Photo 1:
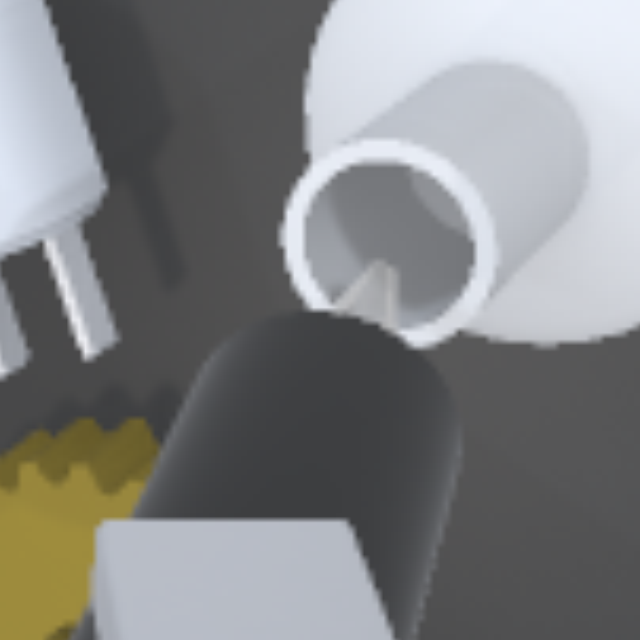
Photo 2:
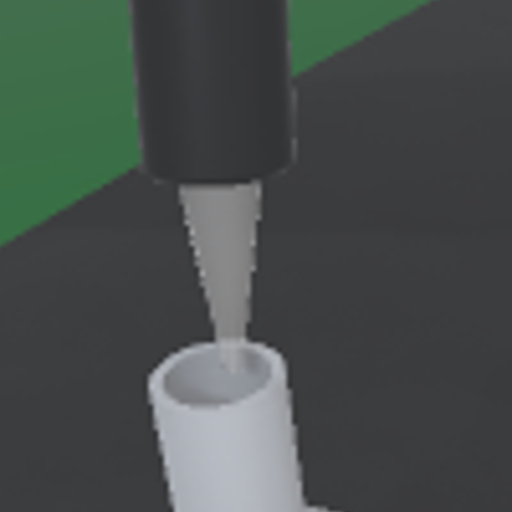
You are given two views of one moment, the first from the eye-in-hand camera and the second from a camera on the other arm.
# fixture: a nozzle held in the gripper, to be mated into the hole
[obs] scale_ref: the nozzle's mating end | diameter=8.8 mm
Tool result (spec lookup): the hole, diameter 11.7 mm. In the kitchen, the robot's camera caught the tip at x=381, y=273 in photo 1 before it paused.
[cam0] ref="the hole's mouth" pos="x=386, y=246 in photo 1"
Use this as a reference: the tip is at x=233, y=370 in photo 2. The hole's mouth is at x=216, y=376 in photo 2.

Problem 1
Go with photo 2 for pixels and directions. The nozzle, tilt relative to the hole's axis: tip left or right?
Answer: left
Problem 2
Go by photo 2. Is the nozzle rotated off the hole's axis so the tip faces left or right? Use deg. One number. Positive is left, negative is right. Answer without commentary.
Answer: +5
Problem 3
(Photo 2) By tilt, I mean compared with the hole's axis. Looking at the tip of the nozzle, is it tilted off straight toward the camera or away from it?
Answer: Toward
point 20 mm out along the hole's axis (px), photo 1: x=272, y=345
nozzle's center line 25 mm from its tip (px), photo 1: x=314, y=455
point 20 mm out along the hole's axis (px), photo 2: x=188, y=205
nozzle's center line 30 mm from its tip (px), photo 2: x=213, y=87
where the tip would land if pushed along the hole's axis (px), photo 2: x=234, y=373
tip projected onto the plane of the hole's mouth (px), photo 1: x=383, y=272
